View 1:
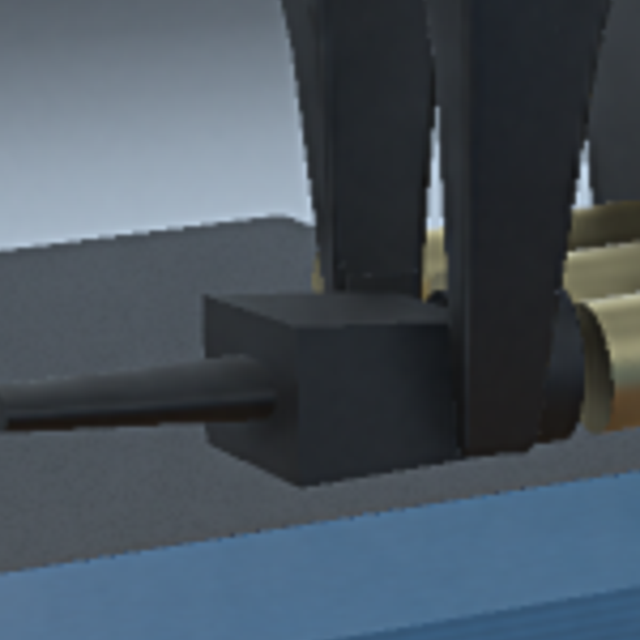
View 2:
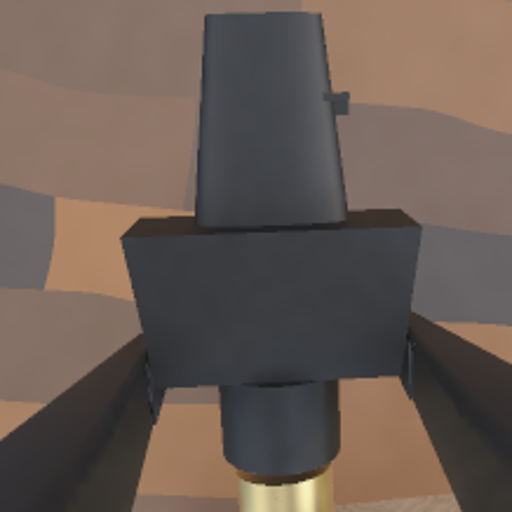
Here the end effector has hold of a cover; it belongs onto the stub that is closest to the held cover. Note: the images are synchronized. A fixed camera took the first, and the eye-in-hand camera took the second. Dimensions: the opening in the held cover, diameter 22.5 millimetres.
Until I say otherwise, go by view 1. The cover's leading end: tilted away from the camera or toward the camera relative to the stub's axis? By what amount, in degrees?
toward, 2 degrees
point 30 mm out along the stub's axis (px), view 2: [272, 339]
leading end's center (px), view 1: [559, 360]
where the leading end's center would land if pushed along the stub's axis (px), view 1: [586, 356]
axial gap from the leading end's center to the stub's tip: 4.9 mm
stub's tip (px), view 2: [283, 464]
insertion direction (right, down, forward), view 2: [0.07, 0.97, 0.23]
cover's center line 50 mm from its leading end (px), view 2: [272, 230]
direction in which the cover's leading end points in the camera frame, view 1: [0.87, -0.02, 0.49]
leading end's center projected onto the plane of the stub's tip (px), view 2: [283, 468]
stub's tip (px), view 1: [587, 368]
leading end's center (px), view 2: [282, 448]
